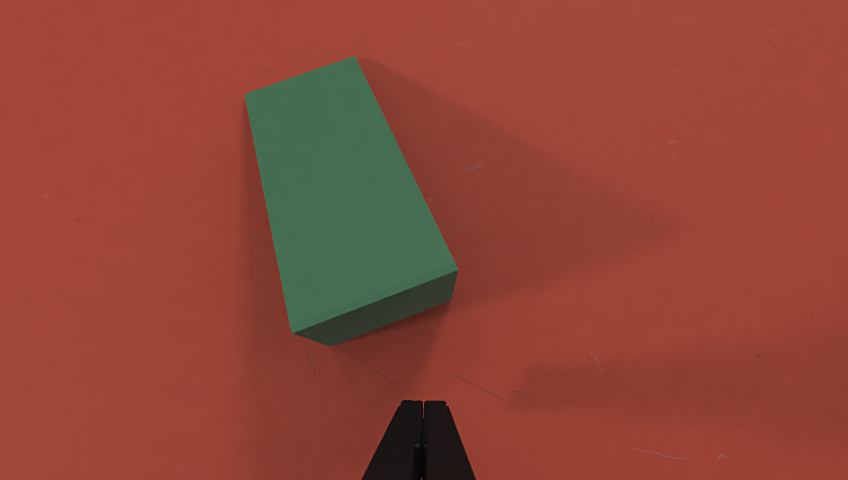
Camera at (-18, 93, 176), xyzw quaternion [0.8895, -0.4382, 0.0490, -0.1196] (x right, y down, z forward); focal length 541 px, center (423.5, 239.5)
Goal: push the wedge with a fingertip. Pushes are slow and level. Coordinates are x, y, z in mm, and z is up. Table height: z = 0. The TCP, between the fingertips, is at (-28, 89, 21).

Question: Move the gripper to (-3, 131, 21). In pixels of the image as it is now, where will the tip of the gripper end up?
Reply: (362, 257)

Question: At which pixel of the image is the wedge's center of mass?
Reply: (350, 215)

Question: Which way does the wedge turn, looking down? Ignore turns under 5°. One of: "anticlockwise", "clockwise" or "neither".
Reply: neither
